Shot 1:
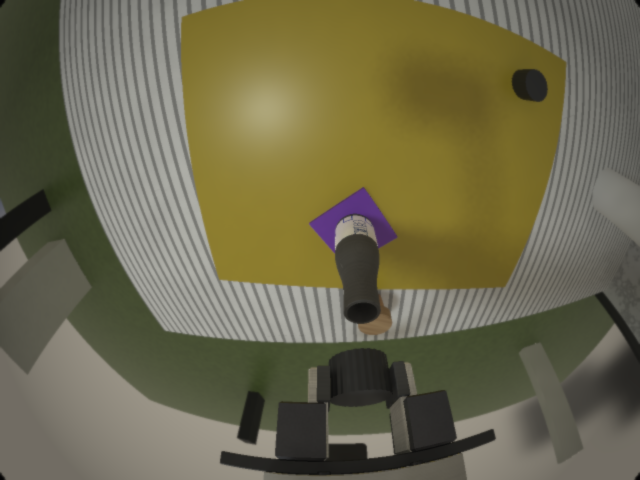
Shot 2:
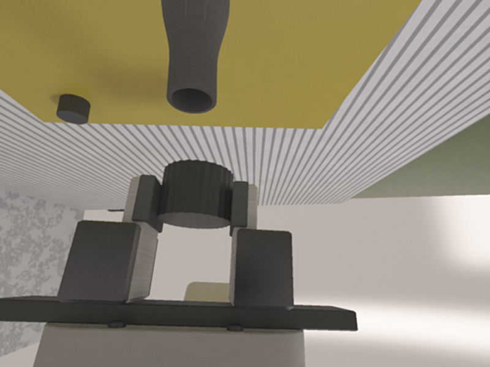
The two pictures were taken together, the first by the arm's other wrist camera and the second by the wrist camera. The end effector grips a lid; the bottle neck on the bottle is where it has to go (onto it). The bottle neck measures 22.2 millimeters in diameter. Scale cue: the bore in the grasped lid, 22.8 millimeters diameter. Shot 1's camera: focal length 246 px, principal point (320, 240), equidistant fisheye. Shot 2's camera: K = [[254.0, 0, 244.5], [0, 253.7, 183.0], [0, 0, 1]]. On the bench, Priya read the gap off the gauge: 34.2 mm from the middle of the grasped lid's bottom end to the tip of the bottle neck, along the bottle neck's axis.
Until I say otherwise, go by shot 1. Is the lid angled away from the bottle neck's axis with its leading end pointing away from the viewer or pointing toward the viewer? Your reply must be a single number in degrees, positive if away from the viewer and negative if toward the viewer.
-5

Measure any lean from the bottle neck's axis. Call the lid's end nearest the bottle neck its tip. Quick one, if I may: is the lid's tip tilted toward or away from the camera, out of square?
Toward

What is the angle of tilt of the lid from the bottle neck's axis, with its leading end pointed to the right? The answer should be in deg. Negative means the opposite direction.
-3

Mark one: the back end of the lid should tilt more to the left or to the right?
left

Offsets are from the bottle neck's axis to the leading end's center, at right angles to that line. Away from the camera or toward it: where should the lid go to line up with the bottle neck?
Away from it

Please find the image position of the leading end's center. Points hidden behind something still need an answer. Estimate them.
(357, 361)

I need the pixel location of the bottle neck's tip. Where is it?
(362, 312)

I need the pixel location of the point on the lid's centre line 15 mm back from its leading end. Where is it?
(360, 389)

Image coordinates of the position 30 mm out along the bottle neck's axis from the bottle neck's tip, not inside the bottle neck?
(365, 356)

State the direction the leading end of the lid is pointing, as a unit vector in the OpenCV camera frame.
[0.00, -0.60, 0.80]

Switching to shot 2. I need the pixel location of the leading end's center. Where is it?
(199, 174)

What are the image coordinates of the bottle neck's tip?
(192, 101)

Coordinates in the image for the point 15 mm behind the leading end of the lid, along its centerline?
(195, 209)

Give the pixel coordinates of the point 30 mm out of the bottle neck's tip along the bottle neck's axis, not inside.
(189, 163)

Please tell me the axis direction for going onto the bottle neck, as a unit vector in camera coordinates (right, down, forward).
[-0.02, -0.96, 0.28]

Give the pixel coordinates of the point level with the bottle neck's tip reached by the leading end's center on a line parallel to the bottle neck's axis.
(201, 103)

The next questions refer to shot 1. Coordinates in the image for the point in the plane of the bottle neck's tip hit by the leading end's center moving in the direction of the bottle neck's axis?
(355, 310)
